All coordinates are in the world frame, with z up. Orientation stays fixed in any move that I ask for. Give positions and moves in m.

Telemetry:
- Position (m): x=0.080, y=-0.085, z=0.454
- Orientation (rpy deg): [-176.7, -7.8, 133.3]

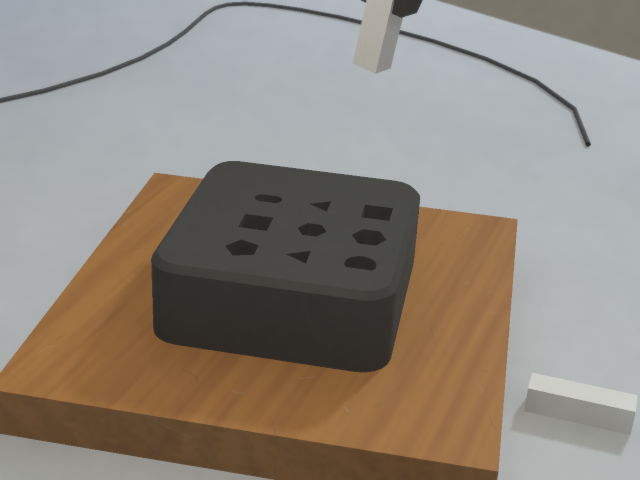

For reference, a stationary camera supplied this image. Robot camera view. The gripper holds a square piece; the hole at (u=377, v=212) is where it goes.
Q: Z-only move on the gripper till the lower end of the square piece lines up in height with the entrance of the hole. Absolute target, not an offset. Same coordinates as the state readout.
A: x=0.080, y=-0.085, z=0.412
